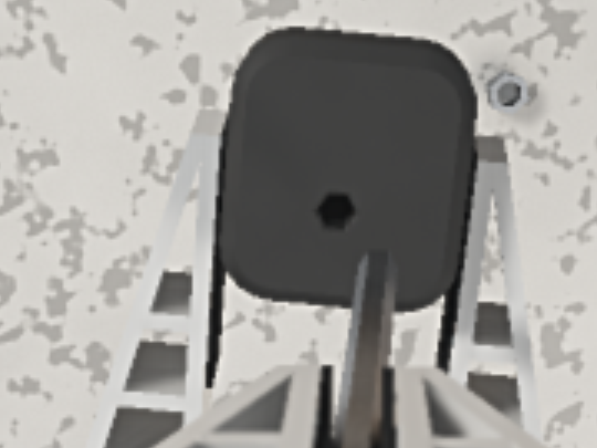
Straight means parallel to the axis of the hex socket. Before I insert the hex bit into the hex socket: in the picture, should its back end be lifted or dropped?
Lifted
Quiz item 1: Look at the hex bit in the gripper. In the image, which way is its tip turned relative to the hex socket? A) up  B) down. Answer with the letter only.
A
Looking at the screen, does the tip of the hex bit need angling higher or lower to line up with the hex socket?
Lower
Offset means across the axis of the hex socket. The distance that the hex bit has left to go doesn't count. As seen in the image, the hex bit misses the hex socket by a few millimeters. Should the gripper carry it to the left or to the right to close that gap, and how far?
To the left, 5.5 mm
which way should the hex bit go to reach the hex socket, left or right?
left
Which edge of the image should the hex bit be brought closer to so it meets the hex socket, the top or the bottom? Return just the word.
top
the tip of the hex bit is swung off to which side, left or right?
right
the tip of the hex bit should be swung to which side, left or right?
left
